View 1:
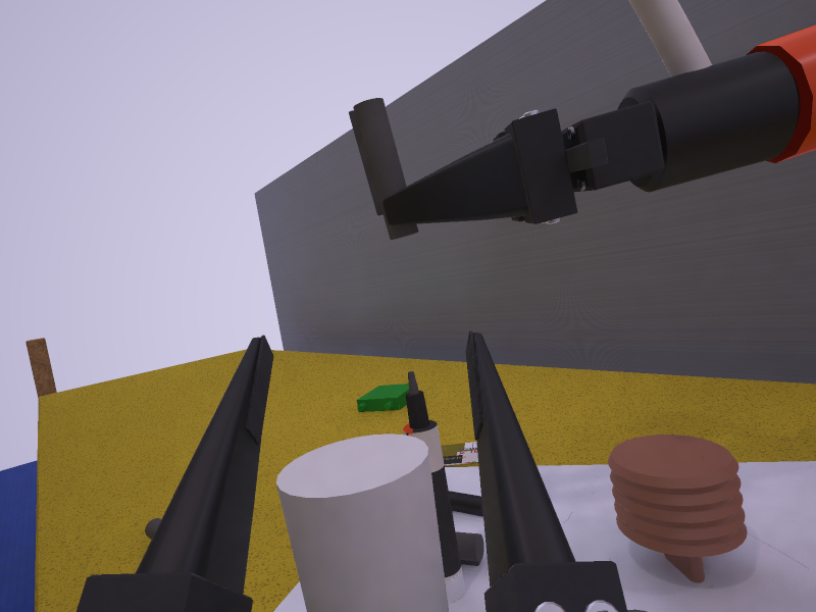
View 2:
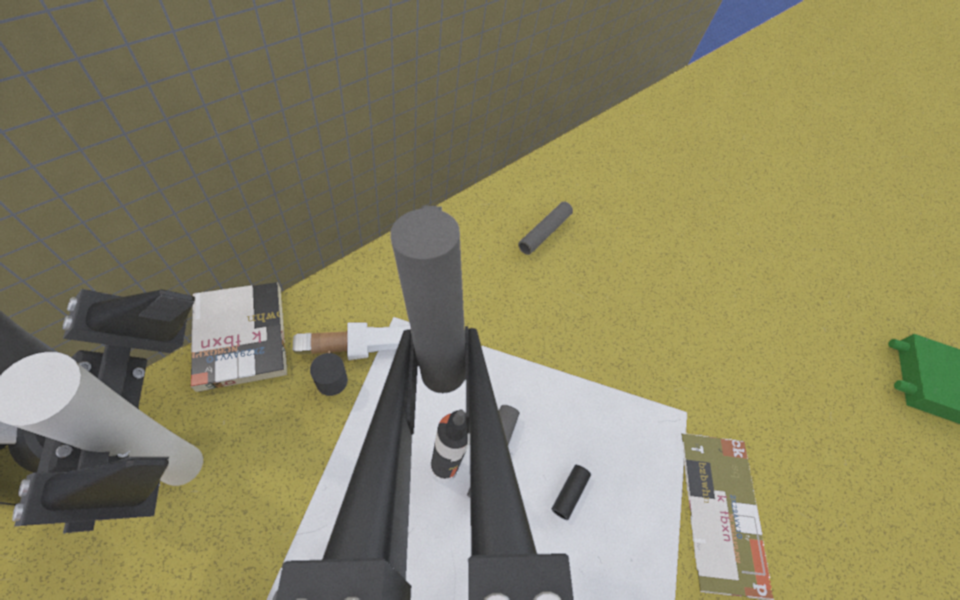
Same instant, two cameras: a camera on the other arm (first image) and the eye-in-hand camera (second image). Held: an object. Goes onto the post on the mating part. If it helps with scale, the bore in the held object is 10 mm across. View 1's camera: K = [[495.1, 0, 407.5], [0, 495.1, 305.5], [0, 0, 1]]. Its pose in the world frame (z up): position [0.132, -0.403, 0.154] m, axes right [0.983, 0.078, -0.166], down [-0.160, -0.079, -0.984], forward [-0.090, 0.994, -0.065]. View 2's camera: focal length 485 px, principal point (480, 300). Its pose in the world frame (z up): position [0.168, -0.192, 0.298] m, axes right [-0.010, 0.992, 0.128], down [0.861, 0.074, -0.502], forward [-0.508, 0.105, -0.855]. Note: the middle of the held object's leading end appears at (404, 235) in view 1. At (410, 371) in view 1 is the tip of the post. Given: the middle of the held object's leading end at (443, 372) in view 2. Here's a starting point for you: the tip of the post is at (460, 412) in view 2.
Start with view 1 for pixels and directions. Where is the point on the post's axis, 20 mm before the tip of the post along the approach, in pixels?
(403, 329)

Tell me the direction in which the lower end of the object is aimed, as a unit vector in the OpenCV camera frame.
[0.26, 0.95, 0.18]

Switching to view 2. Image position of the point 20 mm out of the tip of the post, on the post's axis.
(466, 395)

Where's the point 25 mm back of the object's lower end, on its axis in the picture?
(437, 324)

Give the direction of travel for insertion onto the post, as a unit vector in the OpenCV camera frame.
[-0.13, 0.50, 0.86]

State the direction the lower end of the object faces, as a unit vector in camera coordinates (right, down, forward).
[0.00, 0.59, 0.81]

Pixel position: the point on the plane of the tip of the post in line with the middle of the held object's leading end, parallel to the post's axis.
(433, 432)

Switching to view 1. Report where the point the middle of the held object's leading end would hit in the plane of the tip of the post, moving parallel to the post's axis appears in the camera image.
(427, 374)

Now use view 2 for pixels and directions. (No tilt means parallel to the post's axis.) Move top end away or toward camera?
toward

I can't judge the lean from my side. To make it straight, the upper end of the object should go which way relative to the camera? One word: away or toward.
toward

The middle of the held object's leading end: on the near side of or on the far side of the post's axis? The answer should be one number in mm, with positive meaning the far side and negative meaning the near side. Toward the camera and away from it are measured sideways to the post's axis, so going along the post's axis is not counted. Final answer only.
-10

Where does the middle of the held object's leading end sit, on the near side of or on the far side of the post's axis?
Near side

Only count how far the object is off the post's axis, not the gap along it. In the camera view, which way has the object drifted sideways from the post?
To the left

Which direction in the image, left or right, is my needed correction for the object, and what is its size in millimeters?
Right, 9 mm

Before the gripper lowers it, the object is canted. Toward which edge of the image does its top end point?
Left

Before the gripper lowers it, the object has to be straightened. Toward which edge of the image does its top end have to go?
Right
